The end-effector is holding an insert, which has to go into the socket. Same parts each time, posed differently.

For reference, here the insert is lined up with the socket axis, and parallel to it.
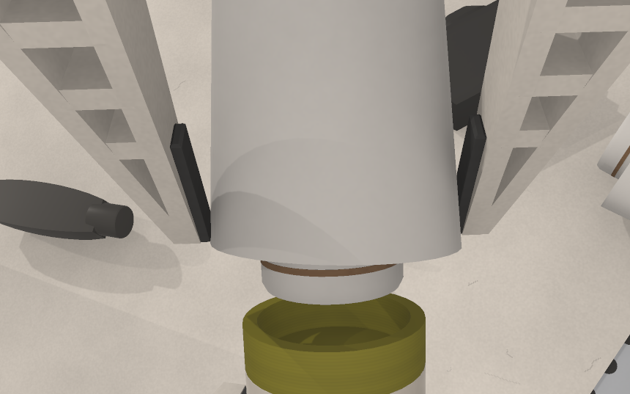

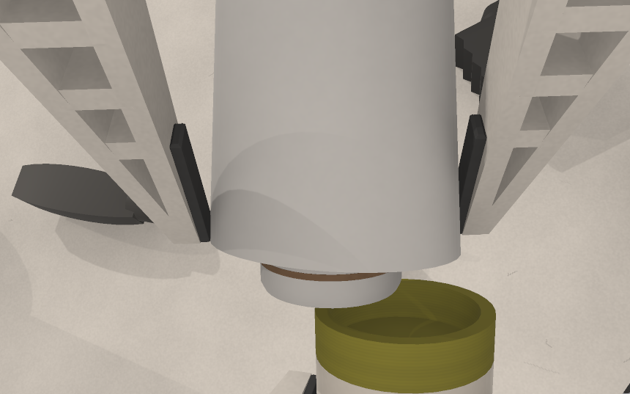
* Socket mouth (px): (403, 306)

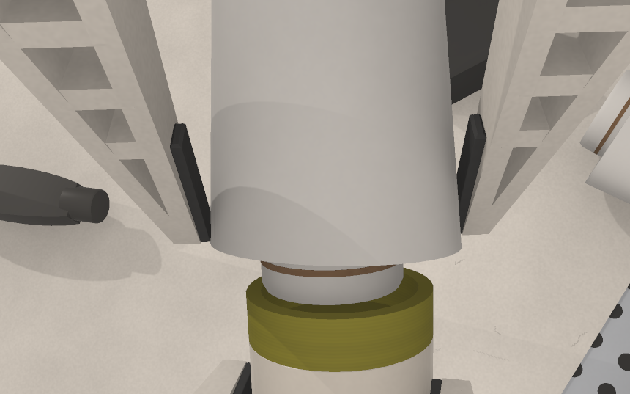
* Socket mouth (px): (339, 285)

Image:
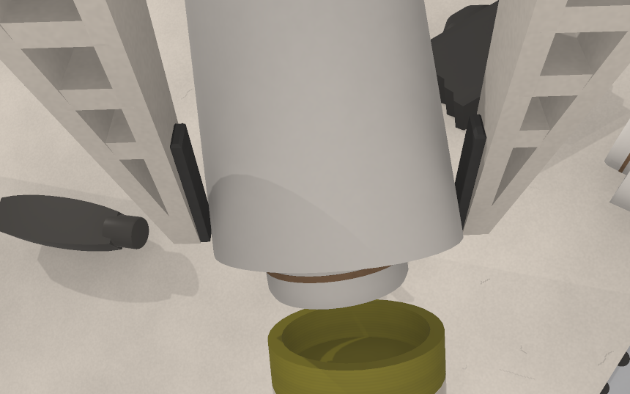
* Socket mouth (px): (355, 329)

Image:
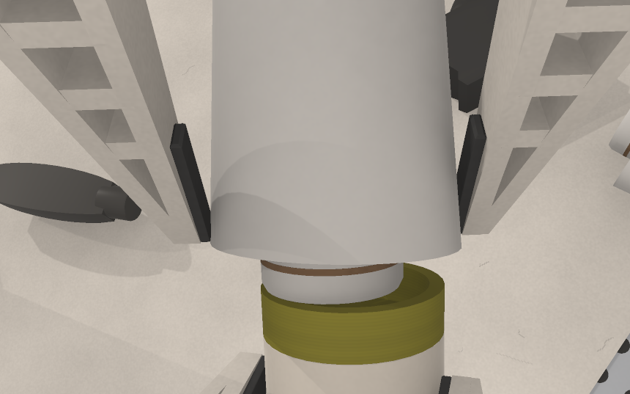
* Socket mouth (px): (352, 282)

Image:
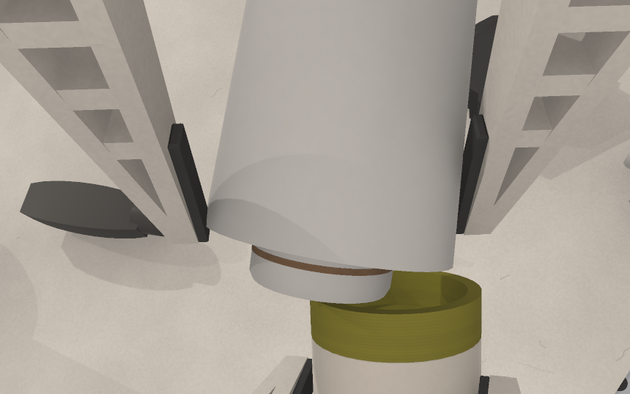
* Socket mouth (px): (394, 288)

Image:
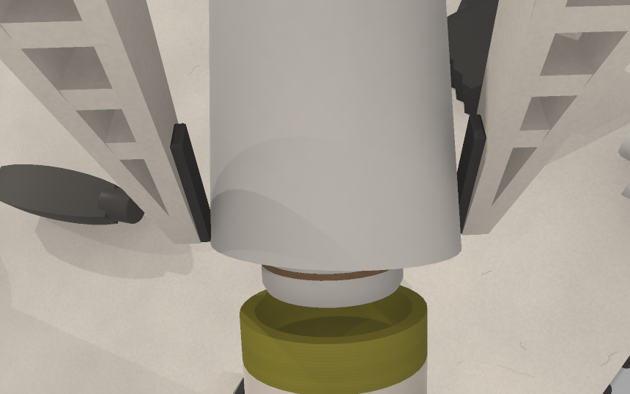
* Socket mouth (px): (333, 305)

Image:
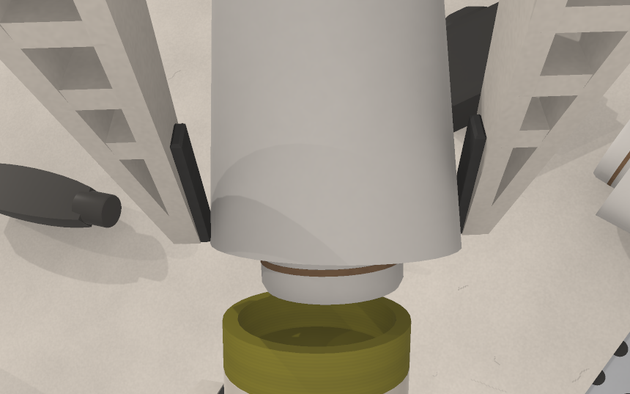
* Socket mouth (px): (317, 315)
